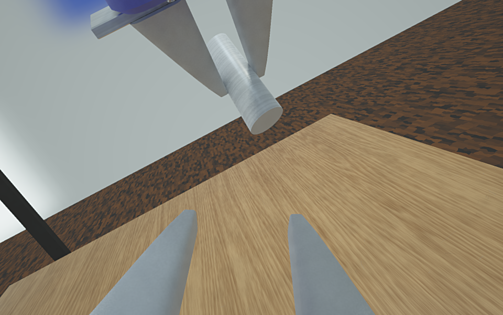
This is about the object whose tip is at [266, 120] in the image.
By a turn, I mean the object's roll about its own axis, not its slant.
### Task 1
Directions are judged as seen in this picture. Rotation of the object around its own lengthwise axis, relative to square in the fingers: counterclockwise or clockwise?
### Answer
counterclockwise
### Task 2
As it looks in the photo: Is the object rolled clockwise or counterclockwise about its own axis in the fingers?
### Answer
counterclockwise
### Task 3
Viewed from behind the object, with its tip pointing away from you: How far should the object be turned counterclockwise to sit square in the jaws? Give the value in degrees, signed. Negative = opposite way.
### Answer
+18
